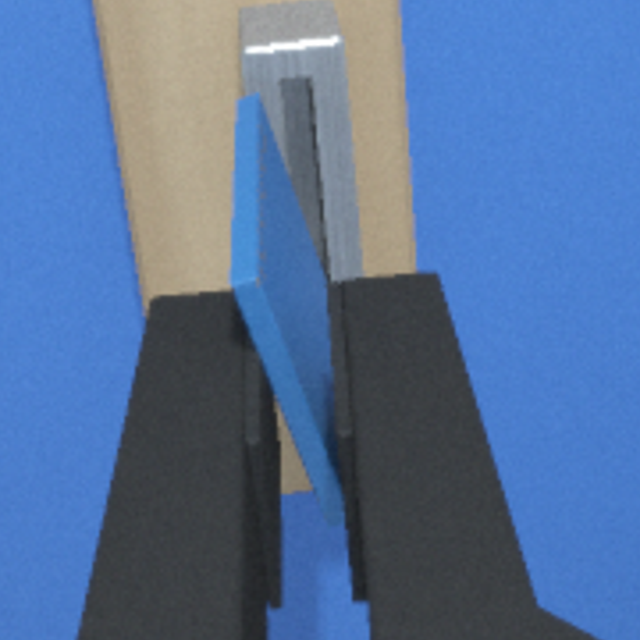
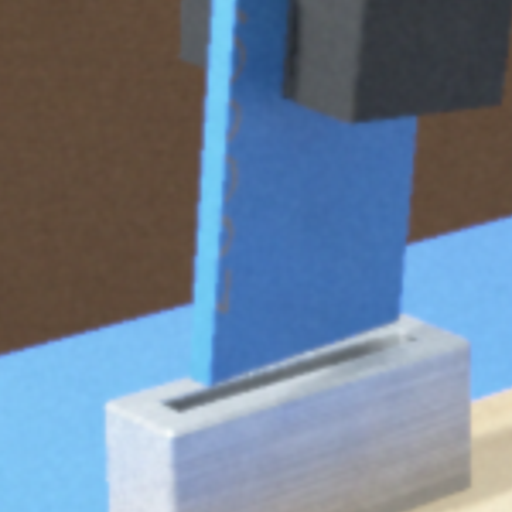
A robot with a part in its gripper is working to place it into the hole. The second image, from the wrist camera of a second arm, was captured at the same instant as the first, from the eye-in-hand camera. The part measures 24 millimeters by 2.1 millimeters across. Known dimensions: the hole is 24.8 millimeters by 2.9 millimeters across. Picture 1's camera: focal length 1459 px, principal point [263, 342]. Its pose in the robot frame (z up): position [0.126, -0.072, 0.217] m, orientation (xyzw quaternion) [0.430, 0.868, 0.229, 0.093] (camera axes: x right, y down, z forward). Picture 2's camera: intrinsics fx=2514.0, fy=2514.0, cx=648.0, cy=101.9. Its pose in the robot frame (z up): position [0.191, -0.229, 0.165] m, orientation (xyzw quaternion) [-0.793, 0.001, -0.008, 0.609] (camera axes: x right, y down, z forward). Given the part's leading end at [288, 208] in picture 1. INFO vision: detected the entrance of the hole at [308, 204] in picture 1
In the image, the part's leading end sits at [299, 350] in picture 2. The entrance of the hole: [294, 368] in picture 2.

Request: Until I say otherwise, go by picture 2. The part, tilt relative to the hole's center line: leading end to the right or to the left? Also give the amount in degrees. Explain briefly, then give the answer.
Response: Leading end at [299, 350]
20 mm back along its center line: [316, 116]
If it were straight, that would be at [293, 117]
The difference has a component of 23.4 px to the right
At about 12.51 px/mm, that's 23.4 / 12.51 = 1.9 mm
Its back end leans asin(1.9 / 20) = 5° that way, so its leading end points to the left
Answer: 5° left

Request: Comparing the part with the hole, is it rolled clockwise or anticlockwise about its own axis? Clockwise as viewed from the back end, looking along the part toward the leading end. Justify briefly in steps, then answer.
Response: Across its leading end, its midline runs from [289, 347] to [308, 353]
Matched to the hole, that would run from [291, 346] to [306, 354]
So it's rolled about 12° anticlockwise
Answer: Anticlockwise

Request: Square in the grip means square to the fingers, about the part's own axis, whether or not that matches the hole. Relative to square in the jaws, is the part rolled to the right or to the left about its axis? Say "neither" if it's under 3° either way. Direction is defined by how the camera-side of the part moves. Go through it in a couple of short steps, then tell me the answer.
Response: Across its leading end, its midline runs from [289, 347] to [308, 353]
Square in the fingers, that would run from [291, 346] to [306, 354]
So it's rolled about 12° to the right
Answer: Right
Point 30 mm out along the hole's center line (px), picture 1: [332, 357]
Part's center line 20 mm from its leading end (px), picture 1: [292, 324]
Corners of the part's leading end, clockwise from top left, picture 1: [236, 98], [258, 91], [336, 308], [316, 313]
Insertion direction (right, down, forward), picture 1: [-0.04, -0.48, 0.88]
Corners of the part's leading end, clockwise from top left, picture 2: [189, 380], [380, 316], [399, 322], [208, 387]
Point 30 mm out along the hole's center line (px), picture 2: [285, 19]
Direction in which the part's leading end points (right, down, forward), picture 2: [-0.10, 0.97, 0.23]
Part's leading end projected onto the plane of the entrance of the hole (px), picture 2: [299, 377]
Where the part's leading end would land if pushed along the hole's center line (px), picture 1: [287, 198]

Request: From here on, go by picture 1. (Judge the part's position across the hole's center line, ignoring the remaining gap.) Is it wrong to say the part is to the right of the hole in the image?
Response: Yes

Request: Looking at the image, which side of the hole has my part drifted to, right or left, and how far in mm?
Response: Left, 1.9 mm

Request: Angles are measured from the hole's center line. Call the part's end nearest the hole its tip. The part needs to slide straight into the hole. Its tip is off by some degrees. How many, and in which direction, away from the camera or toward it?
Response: 5 degrees, toward the camera.

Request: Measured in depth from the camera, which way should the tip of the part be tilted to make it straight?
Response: Away from the camera
